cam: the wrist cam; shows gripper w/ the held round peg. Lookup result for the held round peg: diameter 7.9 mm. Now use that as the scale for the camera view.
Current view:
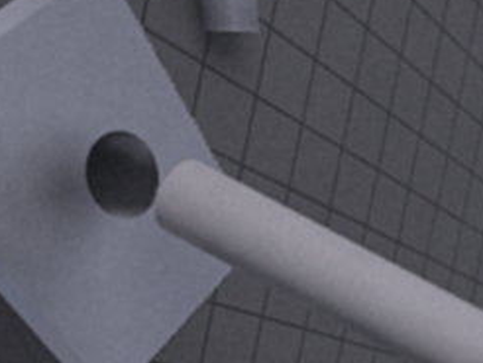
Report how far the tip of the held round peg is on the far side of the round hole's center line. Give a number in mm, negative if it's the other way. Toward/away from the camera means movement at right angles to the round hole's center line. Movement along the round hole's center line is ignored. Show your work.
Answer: Tip at (176, 193), round hole at (123, 175)
Gap along the axis ≈ 7.6 mm
Pushed straight in, it lands at (122, 186)
Its miss has a component of 1.6 px toward the camera
Scale that way ≈ 8.27 px/mm
Offset = 1.6 / 8.27 = 0.2 mm
Answer: -0.2
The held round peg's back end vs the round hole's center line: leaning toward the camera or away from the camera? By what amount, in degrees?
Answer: Away, 13°
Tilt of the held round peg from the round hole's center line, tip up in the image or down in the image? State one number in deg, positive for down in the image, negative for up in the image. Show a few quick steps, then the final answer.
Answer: Tip at (176, 193)
30 mm back along its center line: (432, 329)
If it were straight, that would be at (426, 222)
The difference has a component of 110.8 px down in the image
At about 10.73 px/mm, that's 110.8 / 10.73 = 10.3 mm
Its back end leans asin(10.3 / 30) = 20° that way, so its tip points up in the image
Answer: -20
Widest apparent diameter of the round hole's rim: 90 px
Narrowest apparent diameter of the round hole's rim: 72 px
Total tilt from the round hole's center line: 24°
